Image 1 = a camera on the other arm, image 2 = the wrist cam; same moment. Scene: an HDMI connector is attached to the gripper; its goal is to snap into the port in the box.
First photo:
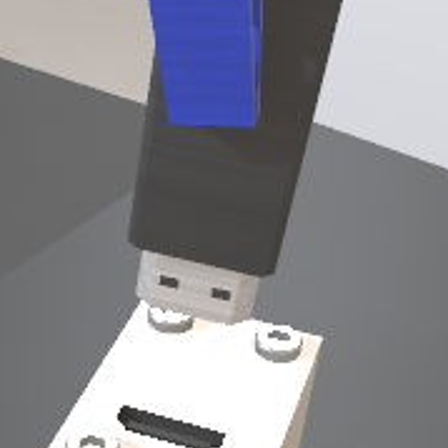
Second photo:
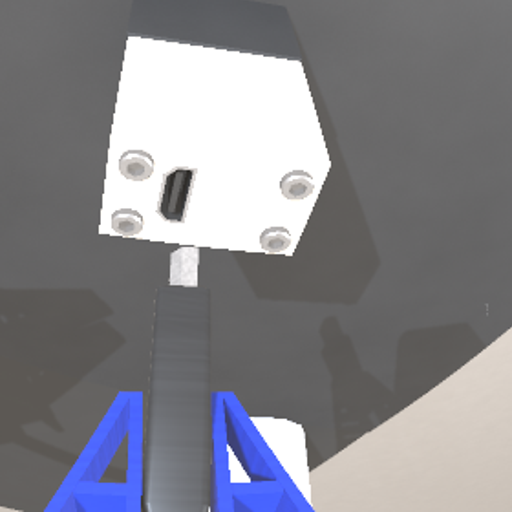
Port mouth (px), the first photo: (168, 430)
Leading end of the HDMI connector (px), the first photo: (192, 307)
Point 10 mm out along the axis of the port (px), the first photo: (176, 369)
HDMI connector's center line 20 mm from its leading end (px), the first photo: (221, 159)
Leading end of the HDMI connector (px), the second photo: (182, 269)
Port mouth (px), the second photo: (175, 195)
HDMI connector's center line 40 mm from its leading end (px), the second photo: (174, 486)
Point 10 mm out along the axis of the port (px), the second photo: (174, 231)
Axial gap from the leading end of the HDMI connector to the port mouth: 18.4 mm
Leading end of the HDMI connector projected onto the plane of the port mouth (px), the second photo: (183, 199)
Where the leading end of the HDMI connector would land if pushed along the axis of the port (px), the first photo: (178, 422)

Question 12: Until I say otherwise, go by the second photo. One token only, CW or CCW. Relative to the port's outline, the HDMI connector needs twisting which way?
CW

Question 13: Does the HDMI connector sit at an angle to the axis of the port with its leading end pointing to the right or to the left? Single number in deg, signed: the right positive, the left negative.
1

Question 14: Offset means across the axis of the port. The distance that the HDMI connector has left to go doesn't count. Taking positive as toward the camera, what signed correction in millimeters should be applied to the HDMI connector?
+1.0 mm

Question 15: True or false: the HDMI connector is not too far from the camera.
False

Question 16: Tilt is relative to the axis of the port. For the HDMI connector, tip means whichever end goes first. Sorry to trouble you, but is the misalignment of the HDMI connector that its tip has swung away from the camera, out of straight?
No

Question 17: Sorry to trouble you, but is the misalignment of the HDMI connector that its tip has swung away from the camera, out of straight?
No

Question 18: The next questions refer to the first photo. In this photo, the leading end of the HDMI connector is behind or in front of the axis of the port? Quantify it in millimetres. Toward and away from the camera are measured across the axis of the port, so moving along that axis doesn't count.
Behind, 1.7 mm

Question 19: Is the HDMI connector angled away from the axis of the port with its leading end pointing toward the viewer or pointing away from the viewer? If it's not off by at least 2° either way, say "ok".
ok
